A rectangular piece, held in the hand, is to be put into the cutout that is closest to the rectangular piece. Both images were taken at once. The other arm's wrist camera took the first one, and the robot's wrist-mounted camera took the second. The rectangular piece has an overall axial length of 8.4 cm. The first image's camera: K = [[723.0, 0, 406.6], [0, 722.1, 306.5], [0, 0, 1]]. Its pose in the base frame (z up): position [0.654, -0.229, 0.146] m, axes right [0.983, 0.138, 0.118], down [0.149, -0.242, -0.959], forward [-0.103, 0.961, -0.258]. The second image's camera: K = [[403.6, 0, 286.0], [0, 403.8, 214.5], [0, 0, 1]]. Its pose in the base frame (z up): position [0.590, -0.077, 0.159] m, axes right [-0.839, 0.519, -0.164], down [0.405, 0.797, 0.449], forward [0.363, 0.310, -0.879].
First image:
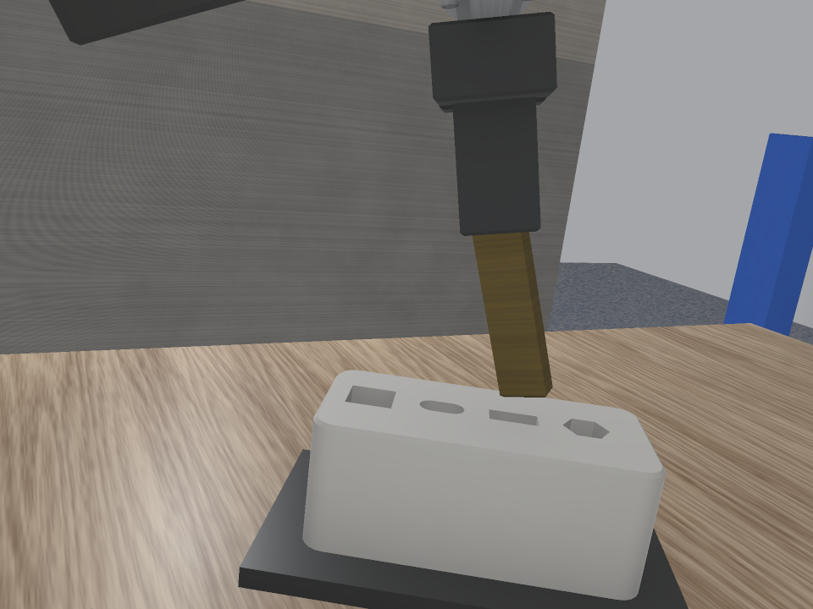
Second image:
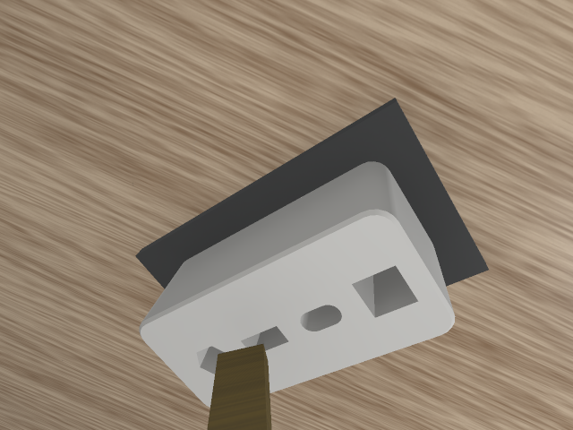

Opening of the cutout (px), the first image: (513, 417)
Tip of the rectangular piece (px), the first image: (526, 393)
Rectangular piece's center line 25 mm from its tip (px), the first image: (514, 321)
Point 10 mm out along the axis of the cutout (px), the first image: (518, 390)
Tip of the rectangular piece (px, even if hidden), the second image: (243, 356)
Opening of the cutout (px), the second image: (264, 341)
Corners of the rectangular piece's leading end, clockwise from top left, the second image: (221, 354), (261, 344), (264, 358), (225, 367)
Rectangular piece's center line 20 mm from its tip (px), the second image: (241, 397)
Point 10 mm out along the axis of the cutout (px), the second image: (258, 362)
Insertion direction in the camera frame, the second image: [0.16, -0.45, 0.88]
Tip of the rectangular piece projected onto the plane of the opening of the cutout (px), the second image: (251, 333)
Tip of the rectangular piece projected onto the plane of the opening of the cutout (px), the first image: (521, 425)

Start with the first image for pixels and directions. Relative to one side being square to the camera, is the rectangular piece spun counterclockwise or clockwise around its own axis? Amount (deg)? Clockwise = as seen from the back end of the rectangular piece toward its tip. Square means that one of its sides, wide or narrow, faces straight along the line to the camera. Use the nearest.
21.8° clockwise

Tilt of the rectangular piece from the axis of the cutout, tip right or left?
Right

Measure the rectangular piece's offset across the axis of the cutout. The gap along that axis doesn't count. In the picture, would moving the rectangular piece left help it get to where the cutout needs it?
Yes

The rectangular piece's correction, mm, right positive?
-2.9 mm

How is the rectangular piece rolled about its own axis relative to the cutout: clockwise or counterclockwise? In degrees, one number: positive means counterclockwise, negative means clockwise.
-21.8

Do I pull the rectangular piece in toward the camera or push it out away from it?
Push it out away from the camera, 5.1 mm.

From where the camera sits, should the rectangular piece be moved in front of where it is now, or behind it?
behind

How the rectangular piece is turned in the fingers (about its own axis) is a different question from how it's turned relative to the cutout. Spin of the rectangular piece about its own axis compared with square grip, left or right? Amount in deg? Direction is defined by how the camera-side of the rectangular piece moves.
22.5° left

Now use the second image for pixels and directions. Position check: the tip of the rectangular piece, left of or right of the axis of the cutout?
Left
